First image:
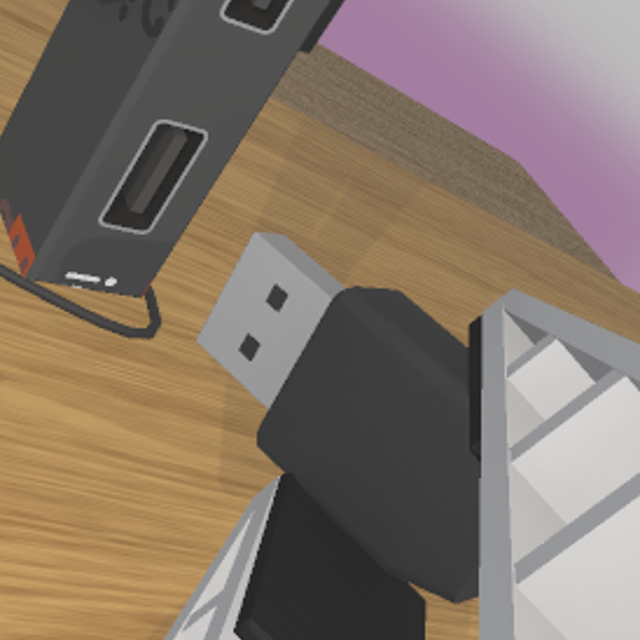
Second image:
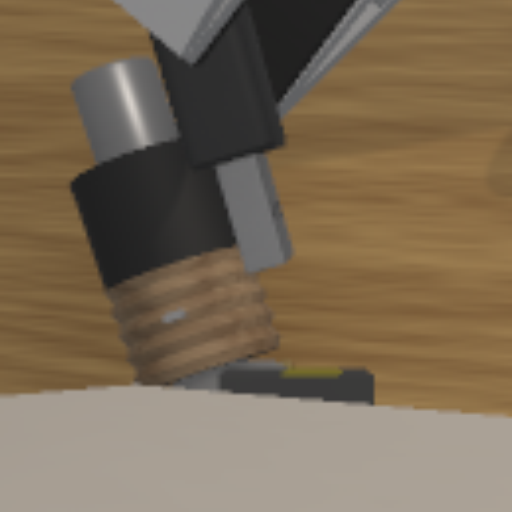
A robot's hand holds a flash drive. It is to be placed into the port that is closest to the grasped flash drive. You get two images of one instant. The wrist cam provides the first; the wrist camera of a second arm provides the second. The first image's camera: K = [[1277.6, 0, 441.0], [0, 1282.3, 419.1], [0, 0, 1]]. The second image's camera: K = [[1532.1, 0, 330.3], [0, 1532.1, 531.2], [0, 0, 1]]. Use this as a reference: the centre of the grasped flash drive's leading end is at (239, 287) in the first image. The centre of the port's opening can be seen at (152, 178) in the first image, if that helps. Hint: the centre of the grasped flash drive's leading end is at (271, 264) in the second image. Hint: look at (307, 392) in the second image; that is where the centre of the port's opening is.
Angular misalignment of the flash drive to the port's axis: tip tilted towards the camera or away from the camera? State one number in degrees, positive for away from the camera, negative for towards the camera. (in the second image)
11
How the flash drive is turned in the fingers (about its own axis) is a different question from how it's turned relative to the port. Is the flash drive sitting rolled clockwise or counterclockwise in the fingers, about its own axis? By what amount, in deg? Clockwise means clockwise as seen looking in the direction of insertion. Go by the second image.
counterclockwise, 11°
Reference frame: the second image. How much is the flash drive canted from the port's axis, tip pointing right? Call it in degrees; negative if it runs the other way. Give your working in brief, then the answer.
Tip at (271, 264)
20 mm back along its center line: (219, 86)
If it were straight, that would be at (271, 84)
The difference has a component of 50.5 px left
At about 9.07 px/mm, that's 50.5 / 9.07 = 5.6 mm
Its rear end leans asin(5.6 / 20) = 16° that way, so its tip points right
Answer: 16
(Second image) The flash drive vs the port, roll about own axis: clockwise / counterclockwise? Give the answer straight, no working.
clockwise
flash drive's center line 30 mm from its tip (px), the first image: (469, 494)
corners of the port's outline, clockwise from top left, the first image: (159, 120), (206, 134), (146, 231), (100, 222)
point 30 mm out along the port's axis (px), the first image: (260, 417)
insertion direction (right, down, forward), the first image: [-0.41, -0.75, 0.51]
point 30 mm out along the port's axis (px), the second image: (306, 123)
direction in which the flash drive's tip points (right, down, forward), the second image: [0.27, 0.93, 0.23]
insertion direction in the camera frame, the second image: [0.00, 1.00, 0.04]
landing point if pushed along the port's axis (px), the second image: (271, 391)
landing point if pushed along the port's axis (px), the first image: (190, 184)
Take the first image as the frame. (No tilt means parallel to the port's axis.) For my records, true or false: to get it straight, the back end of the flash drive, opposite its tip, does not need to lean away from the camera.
True
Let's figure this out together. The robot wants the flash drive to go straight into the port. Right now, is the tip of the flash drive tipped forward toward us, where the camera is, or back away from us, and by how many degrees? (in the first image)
Forward toward us, 4 degrees.
